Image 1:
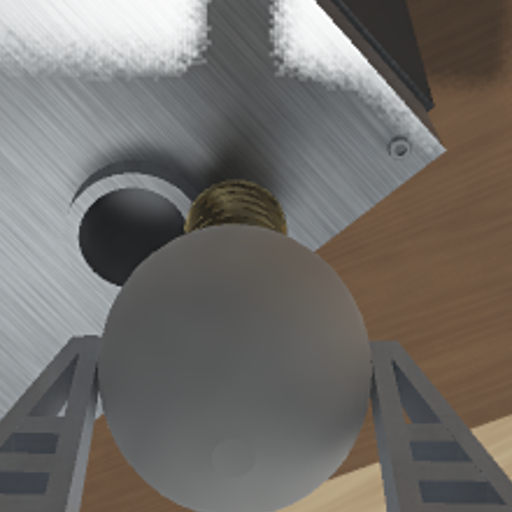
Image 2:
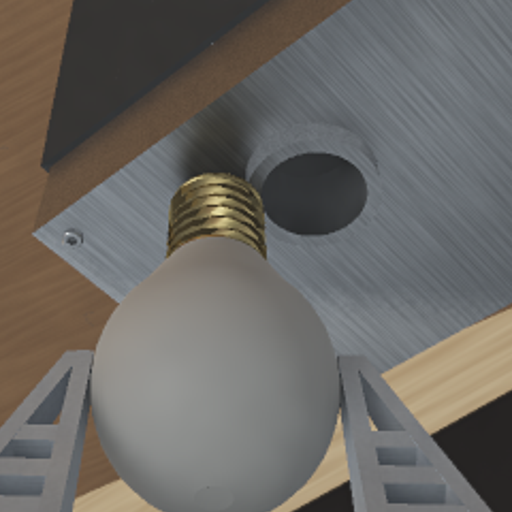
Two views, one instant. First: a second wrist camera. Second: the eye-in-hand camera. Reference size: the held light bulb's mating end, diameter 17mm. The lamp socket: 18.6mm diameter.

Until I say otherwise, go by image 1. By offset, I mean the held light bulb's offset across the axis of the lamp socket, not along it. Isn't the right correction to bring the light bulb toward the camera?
No
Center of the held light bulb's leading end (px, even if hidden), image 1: [236, 224]
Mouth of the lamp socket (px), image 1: [134, 238]
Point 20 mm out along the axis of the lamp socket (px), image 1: [119, 305]
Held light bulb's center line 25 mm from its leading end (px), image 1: [235, 308]
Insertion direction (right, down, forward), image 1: [0.02, -0.25, 0.97]
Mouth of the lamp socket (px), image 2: [314, 195]
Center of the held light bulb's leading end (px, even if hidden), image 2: [216, 208]
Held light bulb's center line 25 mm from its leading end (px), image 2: [215, 315]
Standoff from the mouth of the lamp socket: 0 mm
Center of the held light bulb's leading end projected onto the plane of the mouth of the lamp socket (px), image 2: [216, 207]
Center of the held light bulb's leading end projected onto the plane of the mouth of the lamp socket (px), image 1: [236, 223]
